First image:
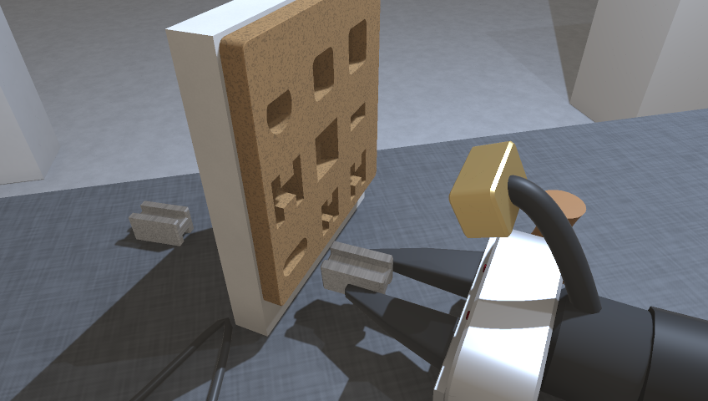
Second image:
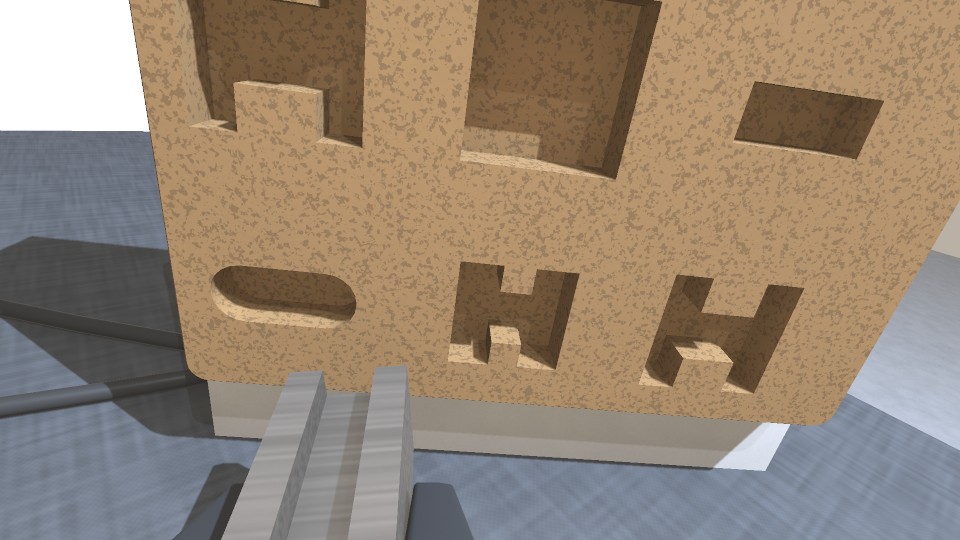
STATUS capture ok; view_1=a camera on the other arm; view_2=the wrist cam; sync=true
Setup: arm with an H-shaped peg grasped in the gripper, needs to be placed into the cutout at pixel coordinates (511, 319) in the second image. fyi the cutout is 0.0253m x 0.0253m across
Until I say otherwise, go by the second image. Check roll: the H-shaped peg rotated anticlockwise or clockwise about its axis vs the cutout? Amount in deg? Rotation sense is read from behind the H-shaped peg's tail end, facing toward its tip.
Anticlockwise, 8°
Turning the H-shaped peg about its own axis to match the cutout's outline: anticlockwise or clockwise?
Clockwise
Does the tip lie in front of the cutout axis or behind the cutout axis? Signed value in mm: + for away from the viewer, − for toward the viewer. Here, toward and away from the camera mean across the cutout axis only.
+16.2
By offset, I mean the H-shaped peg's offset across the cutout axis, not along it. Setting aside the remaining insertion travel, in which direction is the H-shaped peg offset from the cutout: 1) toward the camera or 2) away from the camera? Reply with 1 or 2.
2
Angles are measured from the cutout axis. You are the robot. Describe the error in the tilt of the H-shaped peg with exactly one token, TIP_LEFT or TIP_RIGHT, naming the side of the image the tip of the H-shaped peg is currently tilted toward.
TIP_LEFT
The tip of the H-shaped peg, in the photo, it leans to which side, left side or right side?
left
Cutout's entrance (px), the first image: (330, 211)
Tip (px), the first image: (327, 264)
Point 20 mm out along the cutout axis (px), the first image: (357, 218)
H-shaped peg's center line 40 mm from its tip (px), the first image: (387, 280)
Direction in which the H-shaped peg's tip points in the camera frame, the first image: [-0.94, -0.21, 0.27]
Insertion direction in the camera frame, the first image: [-0.92, -0.23, 0.32]
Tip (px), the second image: (356, 408)
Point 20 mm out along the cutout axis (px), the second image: (522, 376)
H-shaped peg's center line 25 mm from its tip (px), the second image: (335, 519)
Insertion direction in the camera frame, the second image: [-0.04, -0.43, 0.90]
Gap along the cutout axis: 12.0 mm
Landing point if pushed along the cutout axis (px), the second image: (366, 371)
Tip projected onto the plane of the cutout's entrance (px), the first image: (311, 259)
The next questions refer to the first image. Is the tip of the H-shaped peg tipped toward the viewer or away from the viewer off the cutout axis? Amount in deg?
Toward, 3°
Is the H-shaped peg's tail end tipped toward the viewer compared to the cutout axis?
No
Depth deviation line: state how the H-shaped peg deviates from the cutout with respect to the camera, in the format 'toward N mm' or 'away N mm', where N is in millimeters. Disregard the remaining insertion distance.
toward 9.9 mm
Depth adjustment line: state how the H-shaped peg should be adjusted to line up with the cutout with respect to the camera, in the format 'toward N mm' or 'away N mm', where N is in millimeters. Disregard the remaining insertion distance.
away 9.9 mm
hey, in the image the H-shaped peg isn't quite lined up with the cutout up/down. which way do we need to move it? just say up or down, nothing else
up
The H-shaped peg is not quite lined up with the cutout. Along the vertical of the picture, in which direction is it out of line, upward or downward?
Downward
